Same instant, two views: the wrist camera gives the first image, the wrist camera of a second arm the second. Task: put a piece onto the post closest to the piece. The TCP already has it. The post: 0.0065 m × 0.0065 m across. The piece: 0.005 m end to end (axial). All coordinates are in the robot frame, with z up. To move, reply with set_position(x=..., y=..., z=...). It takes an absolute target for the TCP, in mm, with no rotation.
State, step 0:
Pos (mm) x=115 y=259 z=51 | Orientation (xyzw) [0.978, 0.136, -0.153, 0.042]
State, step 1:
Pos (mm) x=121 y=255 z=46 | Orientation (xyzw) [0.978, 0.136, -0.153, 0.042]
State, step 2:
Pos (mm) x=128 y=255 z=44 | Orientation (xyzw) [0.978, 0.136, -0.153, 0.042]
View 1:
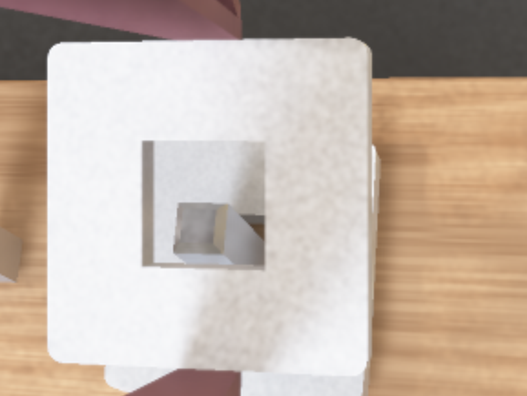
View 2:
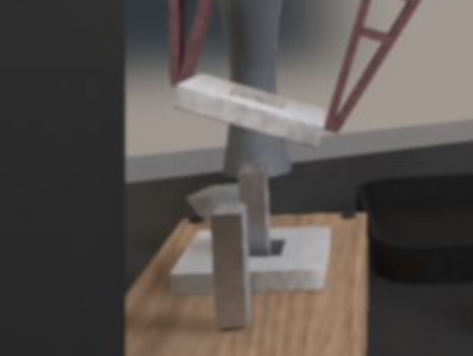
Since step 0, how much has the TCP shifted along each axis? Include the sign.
x=13 y=-4 z=-7
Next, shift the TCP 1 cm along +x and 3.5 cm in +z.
set_position(x=138, y=255, z=79)
